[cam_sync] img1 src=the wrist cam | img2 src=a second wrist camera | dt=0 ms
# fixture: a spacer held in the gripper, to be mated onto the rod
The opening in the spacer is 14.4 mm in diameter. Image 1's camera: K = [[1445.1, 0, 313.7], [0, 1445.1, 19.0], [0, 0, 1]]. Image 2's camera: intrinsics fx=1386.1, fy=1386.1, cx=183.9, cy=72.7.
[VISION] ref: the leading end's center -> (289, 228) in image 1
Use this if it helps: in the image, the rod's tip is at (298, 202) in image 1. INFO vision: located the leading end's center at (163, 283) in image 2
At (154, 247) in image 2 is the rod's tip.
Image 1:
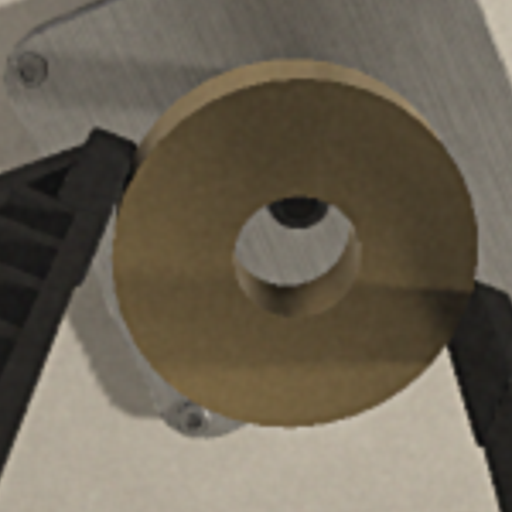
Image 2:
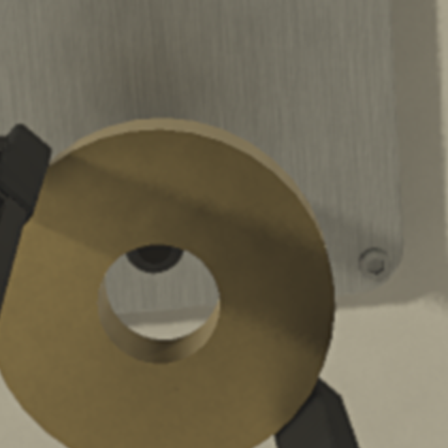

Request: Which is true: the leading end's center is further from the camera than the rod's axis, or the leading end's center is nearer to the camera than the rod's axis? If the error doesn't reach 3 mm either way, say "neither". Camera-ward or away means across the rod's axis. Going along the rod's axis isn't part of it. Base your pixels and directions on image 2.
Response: neither
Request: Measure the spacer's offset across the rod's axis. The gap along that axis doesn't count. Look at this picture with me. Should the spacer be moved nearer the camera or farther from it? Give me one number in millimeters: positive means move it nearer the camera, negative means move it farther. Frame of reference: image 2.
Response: +1 mm
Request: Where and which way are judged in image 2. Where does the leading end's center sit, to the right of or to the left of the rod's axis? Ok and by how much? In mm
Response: 1 mm right
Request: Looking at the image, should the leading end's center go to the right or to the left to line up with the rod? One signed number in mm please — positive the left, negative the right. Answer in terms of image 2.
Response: 1
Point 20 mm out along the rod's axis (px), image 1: (300, 255)
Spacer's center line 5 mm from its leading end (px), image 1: (293, 242)
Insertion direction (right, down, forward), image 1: [-0.02, -0.18, 0.98]
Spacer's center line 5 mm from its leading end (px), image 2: (160, 293)
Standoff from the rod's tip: 12 mm
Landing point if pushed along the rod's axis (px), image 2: (161, 255)
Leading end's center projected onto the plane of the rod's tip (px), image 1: (289, 197)
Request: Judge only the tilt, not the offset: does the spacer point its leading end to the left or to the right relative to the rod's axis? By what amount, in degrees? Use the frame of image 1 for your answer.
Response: 5.2 deg left
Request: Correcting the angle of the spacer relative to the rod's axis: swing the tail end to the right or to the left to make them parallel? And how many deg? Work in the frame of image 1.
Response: 5.2 deg left
